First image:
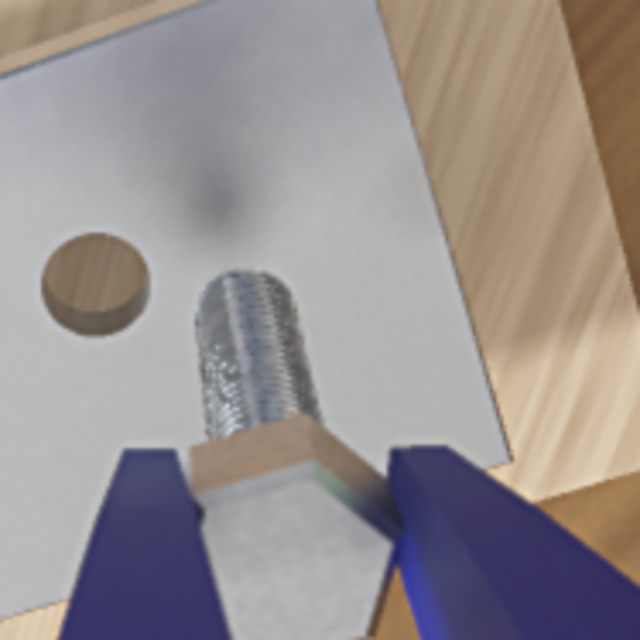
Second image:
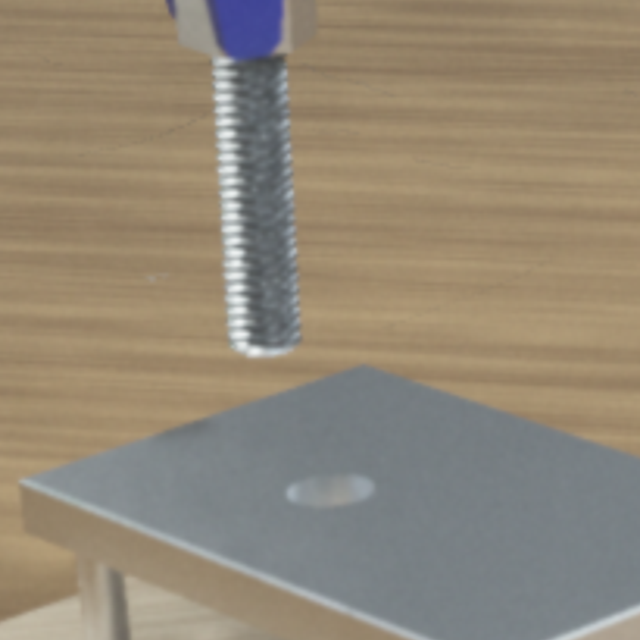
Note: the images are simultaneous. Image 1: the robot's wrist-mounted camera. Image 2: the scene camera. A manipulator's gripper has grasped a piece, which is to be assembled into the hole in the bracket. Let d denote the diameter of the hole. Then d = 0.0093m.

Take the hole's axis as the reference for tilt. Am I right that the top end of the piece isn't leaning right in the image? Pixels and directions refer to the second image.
No
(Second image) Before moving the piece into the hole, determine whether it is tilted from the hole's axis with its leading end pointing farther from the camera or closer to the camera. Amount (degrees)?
Farther, 1.3 degrees
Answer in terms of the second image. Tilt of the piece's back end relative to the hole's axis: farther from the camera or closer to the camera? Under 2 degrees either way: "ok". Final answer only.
ok
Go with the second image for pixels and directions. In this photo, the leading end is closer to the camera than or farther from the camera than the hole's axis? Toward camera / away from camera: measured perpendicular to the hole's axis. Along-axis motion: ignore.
Farther
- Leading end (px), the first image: [245, 313]
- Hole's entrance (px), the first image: [95, 285]
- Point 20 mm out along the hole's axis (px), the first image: [100, 376]
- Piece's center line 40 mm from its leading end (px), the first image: [286, 571]
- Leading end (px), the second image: [264, 344]
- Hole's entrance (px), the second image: [331, 490]
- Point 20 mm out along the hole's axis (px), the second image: [315, 307]
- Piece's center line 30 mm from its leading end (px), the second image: [249, 68]
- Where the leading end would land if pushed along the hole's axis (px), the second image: [275, 461]
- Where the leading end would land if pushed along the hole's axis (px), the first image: [231, 258]
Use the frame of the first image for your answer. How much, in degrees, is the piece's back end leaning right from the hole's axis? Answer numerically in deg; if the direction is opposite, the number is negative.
-1.9
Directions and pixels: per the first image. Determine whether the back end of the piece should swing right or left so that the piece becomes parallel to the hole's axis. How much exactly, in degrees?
Right, 1.9 degrees
